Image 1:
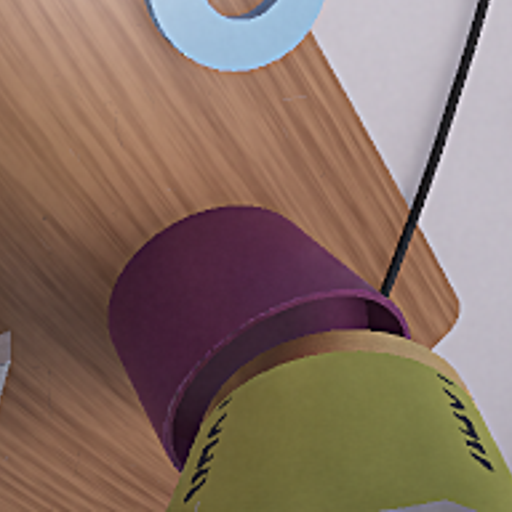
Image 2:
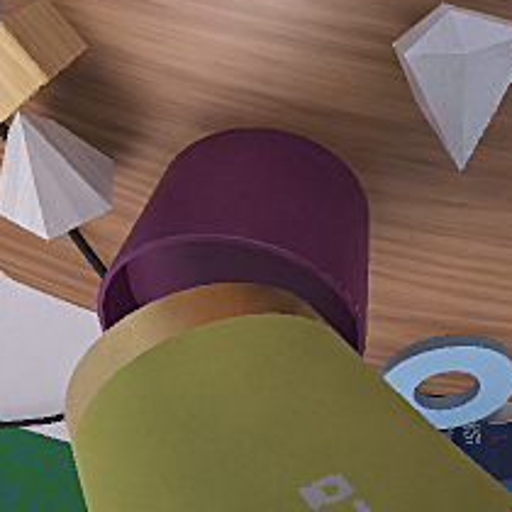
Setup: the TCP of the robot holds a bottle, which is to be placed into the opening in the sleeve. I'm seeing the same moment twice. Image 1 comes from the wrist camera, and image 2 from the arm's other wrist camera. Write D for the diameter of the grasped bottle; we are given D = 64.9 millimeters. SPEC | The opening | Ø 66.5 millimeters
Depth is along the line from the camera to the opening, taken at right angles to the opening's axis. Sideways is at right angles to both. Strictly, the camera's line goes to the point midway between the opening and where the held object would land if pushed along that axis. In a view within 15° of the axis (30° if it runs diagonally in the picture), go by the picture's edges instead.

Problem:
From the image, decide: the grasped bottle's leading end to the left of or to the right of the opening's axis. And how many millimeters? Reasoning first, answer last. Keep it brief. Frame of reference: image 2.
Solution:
Leading end at [202, 389], opening at [226, 338]
Gap along the axis ≈ 18.2 mm
Pushed straight in, it lands at [219, 337]
Its miss has a component of 6.4 px left
Scale that way ≈ 3.93 px/mm
Offset = 6.4 / 3.93 = 1.6 mm
So: left, 1.6 mm

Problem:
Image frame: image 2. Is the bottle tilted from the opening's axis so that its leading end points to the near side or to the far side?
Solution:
far side

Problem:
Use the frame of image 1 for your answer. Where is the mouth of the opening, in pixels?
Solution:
[297, 401]

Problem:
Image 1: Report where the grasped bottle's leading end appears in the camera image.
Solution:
[337, 443]

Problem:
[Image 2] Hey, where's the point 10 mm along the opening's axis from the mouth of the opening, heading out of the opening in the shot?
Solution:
[217, 365]

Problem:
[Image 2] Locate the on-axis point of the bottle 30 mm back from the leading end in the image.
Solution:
[252, 474]

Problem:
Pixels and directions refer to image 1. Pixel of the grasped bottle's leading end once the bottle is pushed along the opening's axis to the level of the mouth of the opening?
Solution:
[301, 402]

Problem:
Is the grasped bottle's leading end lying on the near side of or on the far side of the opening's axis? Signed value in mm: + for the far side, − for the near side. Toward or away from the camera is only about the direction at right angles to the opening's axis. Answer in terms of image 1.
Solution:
1.6

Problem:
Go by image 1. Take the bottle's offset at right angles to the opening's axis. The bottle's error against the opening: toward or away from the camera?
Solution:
Away
